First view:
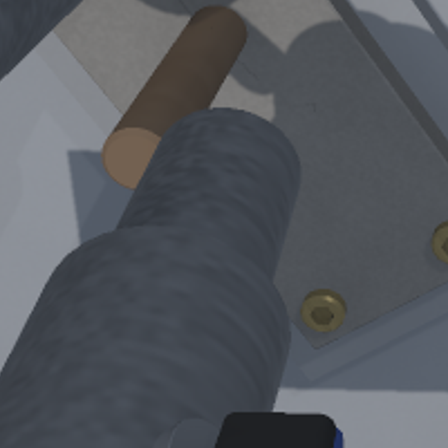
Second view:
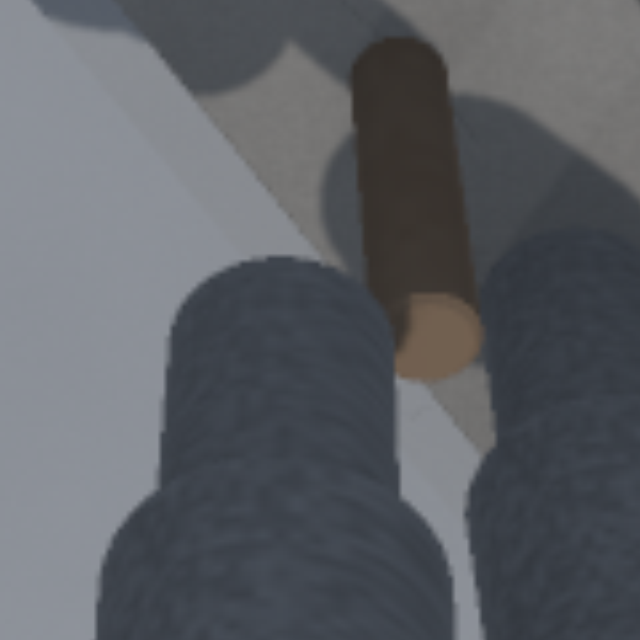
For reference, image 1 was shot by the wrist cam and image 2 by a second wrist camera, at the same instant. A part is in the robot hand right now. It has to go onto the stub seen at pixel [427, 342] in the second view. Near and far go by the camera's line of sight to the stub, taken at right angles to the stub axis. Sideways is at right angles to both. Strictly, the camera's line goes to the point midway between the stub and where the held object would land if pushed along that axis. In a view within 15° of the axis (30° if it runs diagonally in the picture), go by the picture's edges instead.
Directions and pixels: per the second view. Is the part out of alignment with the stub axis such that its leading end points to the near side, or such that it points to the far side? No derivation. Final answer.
Far side
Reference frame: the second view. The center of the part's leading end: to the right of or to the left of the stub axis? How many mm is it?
9.6 mm left
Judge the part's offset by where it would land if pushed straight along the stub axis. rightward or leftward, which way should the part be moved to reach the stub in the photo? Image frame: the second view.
rightward
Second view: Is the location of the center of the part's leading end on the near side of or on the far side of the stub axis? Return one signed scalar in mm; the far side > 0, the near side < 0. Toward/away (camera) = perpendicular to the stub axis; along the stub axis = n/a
-0.9
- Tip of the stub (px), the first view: [135, 162]
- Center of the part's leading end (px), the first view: [228, 169]
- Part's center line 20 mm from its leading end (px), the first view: [178, 296]
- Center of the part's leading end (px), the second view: [281, 347]
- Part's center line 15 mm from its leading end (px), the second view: [278, 495]
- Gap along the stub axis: 0.5 mm
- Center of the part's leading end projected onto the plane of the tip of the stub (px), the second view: [281, 342]
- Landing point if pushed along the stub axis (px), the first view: [229, 167]
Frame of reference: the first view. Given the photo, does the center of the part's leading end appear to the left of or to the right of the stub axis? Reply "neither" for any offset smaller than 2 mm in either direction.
Right
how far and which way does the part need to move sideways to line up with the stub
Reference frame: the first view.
8.5 mm left
